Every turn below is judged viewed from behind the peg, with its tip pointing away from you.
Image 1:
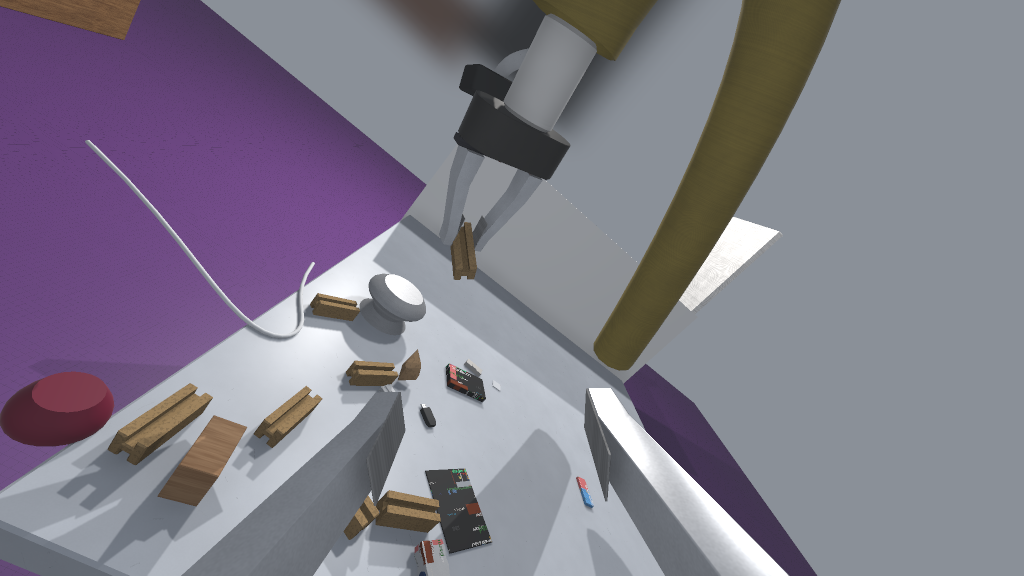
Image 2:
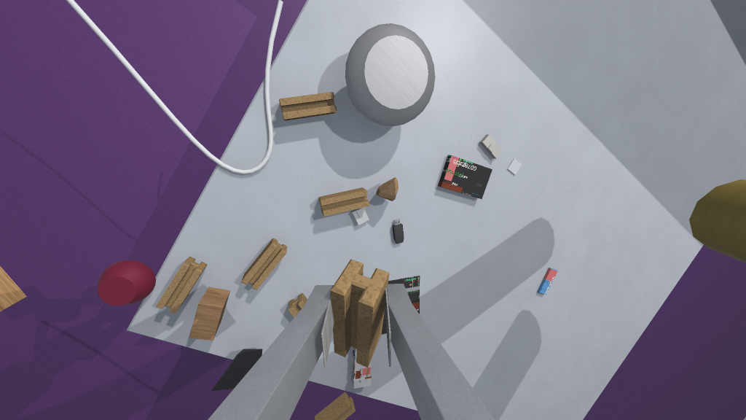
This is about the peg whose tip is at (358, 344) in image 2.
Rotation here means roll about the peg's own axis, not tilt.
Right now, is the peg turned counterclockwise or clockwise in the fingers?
clockwise

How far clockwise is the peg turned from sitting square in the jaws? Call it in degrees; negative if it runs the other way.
23
